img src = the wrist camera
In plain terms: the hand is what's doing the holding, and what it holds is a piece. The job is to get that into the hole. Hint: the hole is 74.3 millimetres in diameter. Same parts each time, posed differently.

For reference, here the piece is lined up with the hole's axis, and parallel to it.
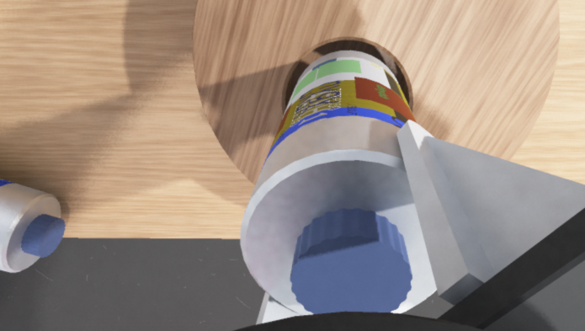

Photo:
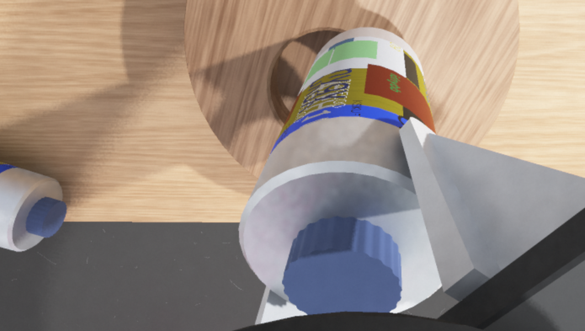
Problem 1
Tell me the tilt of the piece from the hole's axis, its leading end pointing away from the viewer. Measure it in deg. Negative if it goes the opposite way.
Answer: -6

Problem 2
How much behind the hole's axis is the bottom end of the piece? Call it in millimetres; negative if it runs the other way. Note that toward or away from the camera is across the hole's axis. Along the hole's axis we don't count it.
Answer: -10.5

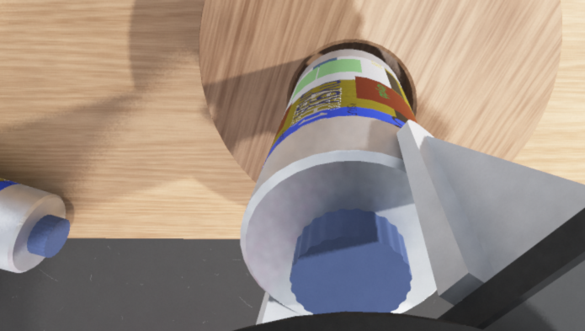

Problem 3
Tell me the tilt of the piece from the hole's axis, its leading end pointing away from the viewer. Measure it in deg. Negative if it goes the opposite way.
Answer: 0

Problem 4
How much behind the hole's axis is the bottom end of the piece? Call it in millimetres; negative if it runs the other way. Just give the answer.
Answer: -2.2
